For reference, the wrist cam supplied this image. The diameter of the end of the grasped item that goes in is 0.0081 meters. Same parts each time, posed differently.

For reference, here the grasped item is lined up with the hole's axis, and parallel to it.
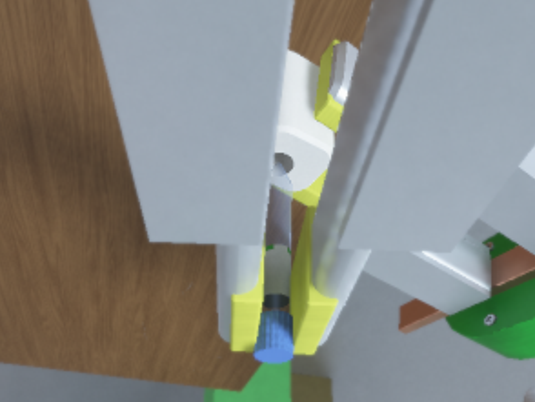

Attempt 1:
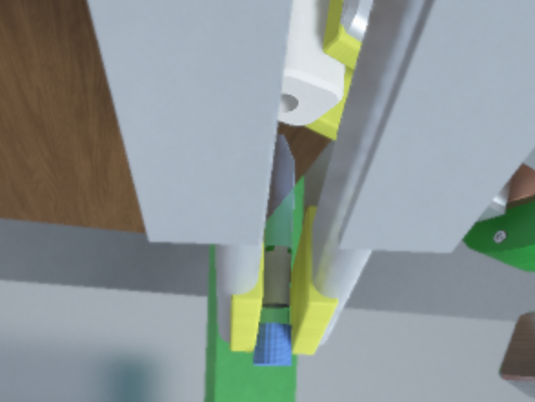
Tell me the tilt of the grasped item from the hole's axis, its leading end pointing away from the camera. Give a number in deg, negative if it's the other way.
2

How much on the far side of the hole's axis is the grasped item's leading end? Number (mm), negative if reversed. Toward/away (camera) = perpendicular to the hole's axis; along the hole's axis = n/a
-2.2

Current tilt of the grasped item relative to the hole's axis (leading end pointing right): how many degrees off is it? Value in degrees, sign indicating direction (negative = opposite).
-1

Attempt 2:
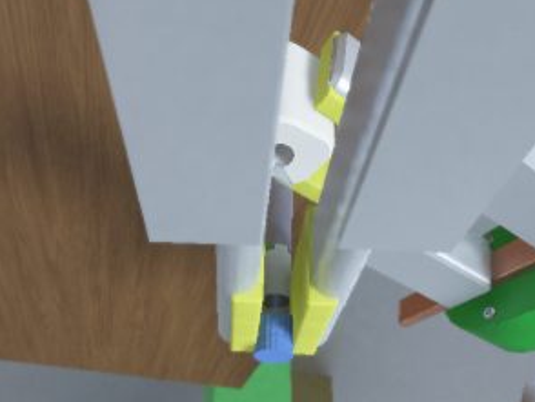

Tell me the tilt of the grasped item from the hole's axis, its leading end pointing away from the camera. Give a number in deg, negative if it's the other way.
0

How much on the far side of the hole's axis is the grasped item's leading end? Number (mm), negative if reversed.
-0.3

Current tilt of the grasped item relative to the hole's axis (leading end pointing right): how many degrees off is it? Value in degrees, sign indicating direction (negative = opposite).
0

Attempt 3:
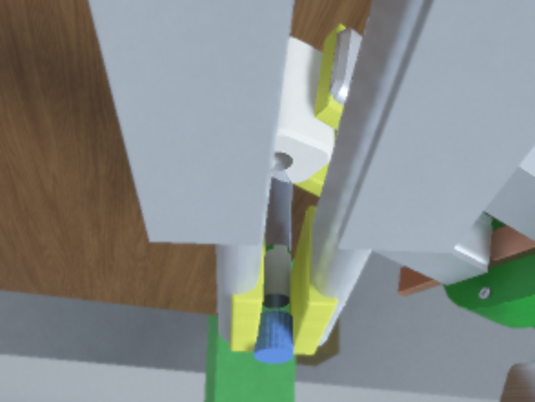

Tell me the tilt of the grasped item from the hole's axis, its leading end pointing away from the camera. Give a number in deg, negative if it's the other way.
10

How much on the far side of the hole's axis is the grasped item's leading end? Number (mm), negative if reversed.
0.0

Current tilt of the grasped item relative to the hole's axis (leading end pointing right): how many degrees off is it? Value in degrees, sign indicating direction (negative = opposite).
-1

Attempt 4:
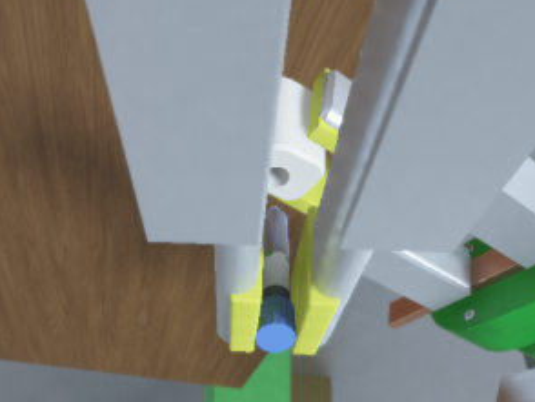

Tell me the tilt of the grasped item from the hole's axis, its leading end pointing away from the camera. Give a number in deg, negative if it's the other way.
22

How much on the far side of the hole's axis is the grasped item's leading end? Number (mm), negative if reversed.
-0.1

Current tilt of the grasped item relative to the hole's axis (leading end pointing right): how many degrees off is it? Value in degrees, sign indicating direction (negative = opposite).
-1
